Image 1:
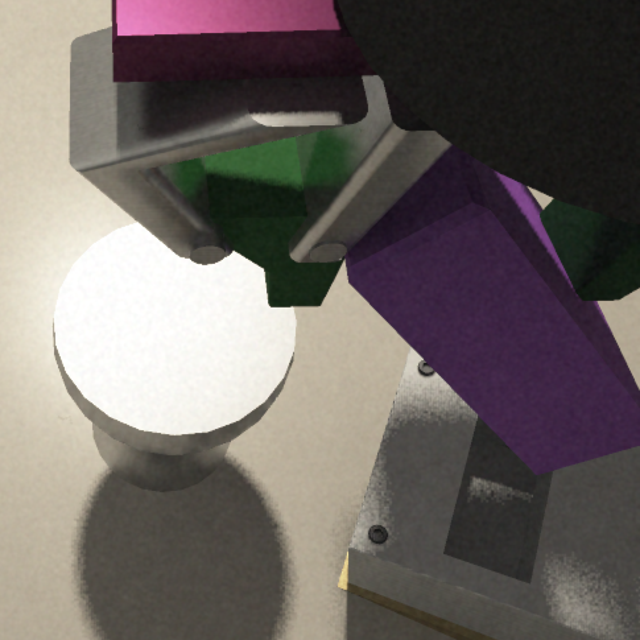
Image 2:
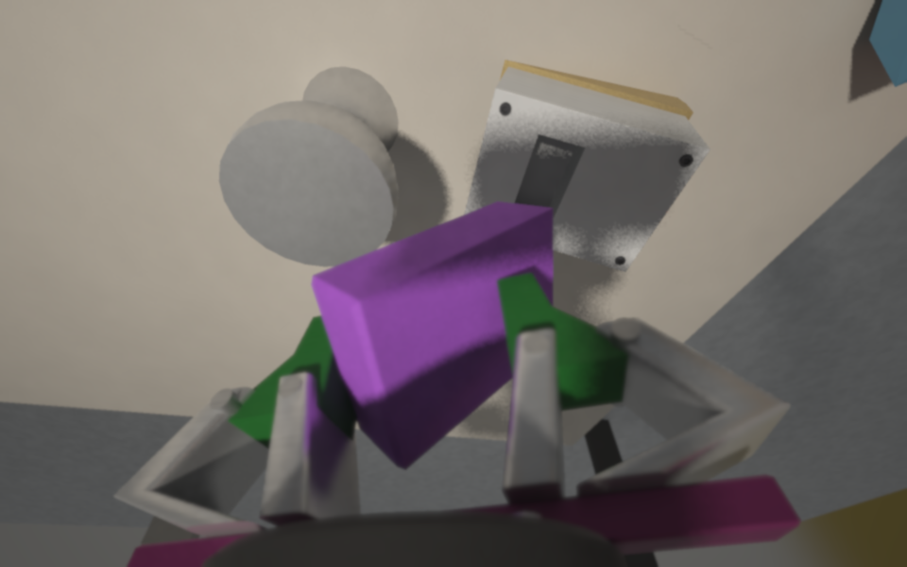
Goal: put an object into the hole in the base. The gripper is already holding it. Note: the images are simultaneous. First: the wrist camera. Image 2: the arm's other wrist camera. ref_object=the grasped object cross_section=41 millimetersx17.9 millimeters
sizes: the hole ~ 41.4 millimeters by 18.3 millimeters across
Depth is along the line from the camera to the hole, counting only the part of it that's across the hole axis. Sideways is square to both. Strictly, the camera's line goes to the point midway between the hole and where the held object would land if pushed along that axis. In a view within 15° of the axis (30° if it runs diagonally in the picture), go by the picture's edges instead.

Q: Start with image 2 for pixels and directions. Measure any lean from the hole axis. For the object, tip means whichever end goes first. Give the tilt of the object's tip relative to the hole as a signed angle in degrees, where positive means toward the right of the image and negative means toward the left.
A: +32°

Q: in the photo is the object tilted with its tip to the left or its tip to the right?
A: right

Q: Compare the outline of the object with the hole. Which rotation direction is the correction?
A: Clockwise

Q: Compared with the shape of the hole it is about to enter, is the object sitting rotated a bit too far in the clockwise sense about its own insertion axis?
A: No

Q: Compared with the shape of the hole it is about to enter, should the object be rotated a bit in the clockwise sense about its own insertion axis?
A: Yes

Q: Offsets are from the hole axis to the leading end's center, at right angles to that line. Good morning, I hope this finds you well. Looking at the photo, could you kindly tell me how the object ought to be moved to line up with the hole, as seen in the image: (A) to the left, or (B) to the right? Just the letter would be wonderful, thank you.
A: B

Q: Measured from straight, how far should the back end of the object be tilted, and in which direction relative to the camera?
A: 7°, away from the camera

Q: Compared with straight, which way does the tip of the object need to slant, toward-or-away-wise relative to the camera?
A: Toward the camera

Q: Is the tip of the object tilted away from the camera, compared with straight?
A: Yes

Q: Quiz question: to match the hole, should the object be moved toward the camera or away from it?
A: Away from it
